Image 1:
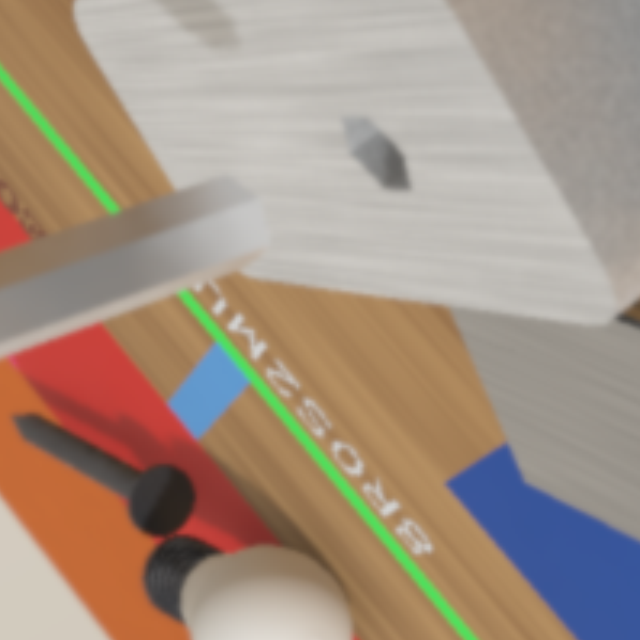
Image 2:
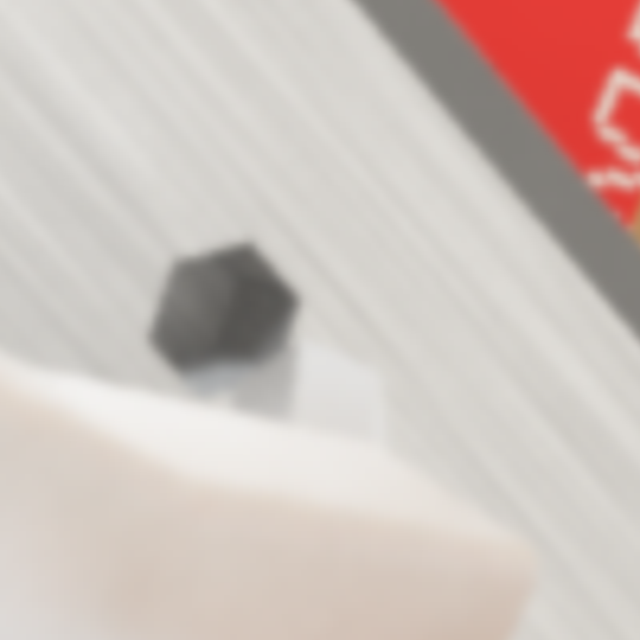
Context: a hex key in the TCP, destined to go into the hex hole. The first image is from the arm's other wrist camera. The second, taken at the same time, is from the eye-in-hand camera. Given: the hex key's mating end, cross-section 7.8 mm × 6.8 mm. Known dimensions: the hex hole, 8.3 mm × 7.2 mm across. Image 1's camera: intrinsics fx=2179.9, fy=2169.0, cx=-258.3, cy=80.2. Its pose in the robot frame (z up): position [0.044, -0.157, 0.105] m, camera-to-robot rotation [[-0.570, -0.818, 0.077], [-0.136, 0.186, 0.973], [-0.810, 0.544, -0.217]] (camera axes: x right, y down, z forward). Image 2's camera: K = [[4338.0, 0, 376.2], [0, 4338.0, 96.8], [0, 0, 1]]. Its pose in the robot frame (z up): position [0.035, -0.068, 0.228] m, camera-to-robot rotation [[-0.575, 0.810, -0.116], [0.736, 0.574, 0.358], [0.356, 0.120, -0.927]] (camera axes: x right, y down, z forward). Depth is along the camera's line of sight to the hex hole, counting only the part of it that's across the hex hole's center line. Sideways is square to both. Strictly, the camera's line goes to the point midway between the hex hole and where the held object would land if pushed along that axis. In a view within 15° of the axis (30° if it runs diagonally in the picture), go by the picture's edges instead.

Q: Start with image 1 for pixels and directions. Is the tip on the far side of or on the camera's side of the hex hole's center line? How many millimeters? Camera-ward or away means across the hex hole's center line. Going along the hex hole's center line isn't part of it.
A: 1.4 mm to the far side
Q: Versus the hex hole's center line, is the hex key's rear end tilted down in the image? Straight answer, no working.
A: No
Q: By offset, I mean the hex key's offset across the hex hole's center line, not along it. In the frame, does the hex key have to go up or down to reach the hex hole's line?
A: It has to go down in the frame.
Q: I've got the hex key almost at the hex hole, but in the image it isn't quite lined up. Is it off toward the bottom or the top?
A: top
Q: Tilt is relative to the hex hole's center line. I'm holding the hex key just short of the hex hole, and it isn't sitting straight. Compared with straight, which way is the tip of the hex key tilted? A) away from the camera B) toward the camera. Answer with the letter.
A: A
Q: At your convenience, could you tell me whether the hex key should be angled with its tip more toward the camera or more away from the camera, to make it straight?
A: Toward
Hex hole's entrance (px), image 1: [376, 153]
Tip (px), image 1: [241, 218]
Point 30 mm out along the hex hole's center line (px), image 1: [88, 364]
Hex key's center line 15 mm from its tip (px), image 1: [94, 271]
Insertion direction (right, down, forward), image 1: [0.81, -0.54, 0.22]
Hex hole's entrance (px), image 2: [224, 320]
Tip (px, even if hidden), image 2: [310, 416]
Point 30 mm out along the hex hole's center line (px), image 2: [450, 437]
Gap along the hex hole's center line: 12.0 mm
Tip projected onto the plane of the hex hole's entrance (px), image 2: [227, 370]
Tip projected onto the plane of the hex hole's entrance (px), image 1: [353, 137]
